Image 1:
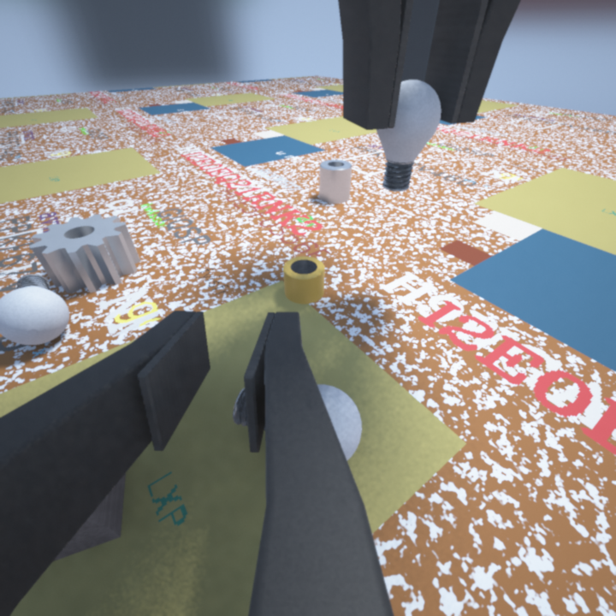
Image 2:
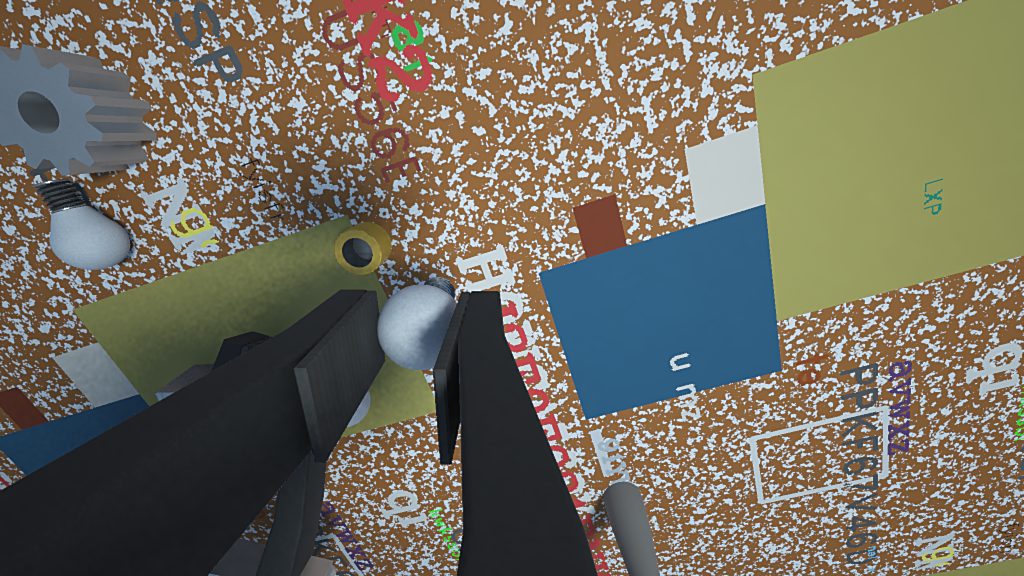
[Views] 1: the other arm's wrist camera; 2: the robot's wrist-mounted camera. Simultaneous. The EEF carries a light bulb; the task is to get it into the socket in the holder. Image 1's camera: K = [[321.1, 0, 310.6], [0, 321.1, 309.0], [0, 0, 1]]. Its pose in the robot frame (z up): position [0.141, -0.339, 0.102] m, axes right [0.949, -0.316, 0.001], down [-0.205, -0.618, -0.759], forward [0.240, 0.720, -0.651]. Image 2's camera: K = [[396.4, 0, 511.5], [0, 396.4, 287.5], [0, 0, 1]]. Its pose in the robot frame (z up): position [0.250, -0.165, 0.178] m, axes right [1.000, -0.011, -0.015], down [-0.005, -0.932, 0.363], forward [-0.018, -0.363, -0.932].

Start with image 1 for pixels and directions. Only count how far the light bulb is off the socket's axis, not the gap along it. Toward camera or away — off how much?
14 mm away from the camera.
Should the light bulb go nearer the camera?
Yes
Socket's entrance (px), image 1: (303,266)
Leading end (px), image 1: (395,187)
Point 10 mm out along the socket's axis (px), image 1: (303,248)
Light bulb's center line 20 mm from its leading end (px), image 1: (404,136)
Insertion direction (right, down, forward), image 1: [0.00, 0.76, 0.65]
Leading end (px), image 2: (439,292)
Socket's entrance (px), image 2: (357,252)
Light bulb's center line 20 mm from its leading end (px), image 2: (426,317)
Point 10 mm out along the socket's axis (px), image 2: (348,259)
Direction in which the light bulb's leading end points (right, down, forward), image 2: [0.02, -0.36, 0.93]
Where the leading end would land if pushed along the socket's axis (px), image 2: (454,261)
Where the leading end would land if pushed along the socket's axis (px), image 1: (383,256)
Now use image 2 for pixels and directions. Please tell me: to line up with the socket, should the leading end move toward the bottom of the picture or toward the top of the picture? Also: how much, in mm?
Up, 4 mm
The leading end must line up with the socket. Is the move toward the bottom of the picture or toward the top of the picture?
Up
